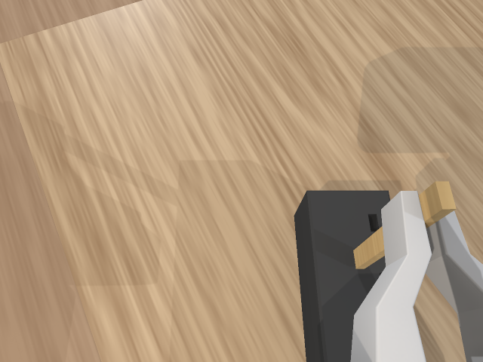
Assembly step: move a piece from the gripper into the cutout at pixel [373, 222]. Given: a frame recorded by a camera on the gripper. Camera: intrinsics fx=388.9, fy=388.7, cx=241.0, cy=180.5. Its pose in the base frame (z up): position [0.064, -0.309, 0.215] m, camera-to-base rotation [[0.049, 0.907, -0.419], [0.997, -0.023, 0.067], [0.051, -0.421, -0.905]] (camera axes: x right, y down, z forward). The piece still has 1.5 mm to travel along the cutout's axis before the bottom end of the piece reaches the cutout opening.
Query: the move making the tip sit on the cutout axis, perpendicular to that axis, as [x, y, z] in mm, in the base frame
[-18.1, 11.2, 0.0]
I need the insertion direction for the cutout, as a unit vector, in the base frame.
[0.00, 0.00, -1.00]
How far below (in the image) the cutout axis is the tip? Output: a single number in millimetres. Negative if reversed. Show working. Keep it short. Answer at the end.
Tip at (358, 259), cutout at (373, 222)
Gap along the axis ≈ 1.5 mm
Pushed straight in, it lands at (357, 260)
Its miss has a component of 38.4 px toward the bottom of the picture
Scale that way ≈ 2.06 px/mm
Offset = 38.4 / 2.06 = 18.6 mm
Answer: 18.6
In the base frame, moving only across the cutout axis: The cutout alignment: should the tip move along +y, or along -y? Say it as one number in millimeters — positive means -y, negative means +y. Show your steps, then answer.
Move right ≈ 10.3 mm, along [0.05, 1.00, 0.00]
Move toward the bottom of the picture ≈ -18.7 mm, along [1.00, -0.05, 0.00]
y: 10.3 × 1.0 + -18.7 × -0.05 = 11.2 mm
Answer: -11.2
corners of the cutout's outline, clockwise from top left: (368, 214), (376, 214), (379, 231), (371, 231)
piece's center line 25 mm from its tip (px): (378, 244)
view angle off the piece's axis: 23 degrees
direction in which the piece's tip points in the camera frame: [-0.05, 0.42, 0.91]
